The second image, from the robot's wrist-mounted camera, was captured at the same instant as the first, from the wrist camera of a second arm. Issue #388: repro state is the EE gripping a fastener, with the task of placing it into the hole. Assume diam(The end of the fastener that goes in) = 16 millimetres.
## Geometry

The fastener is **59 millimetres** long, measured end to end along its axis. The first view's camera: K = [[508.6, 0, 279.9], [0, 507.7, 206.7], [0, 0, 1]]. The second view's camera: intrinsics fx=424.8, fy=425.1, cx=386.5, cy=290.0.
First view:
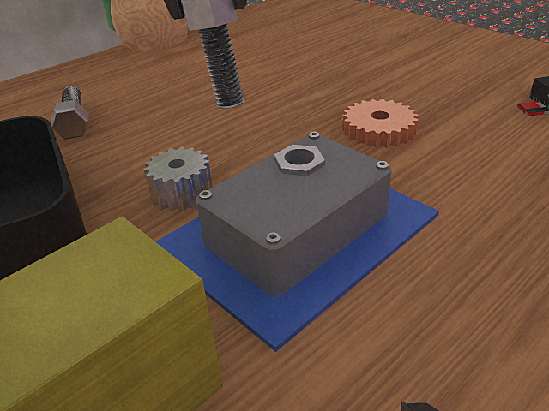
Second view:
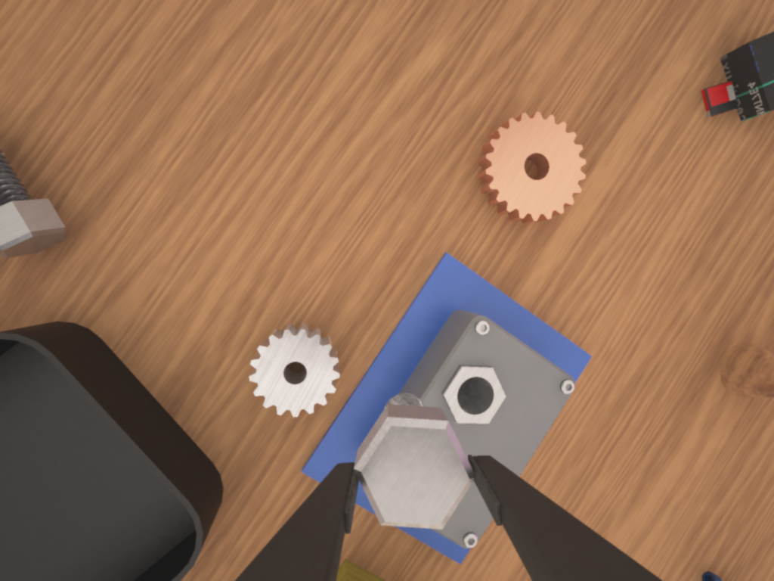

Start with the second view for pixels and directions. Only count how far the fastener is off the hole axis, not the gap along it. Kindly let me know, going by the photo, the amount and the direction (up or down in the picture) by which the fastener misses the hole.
Up, 3.4 mm

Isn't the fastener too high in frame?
Yes

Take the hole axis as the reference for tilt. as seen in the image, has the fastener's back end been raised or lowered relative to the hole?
it's been raised.

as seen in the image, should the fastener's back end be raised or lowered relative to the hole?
it should be lowered.

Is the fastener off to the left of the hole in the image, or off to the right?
It's off to the left.

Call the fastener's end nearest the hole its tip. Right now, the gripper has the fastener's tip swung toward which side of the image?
Right

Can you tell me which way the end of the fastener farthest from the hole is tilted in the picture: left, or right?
Left
